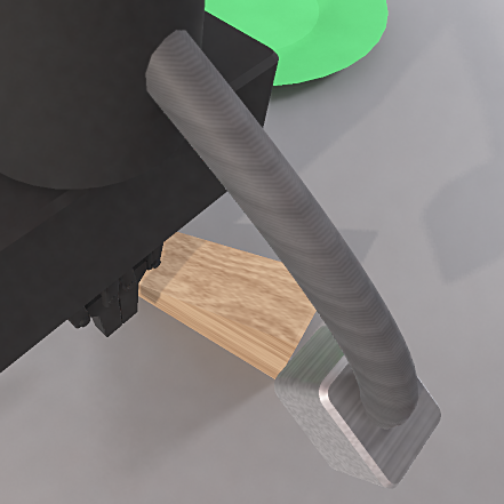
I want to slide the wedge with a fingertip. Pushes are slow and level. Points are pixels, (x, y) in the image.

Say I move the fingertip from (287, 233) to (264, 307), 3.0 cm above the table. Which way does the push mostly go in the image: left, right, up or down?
down

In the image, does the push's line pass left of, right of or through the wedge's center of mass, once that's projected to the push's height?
Right of it

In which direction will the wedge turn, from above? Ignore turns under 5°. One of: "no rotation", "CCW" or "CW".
CW
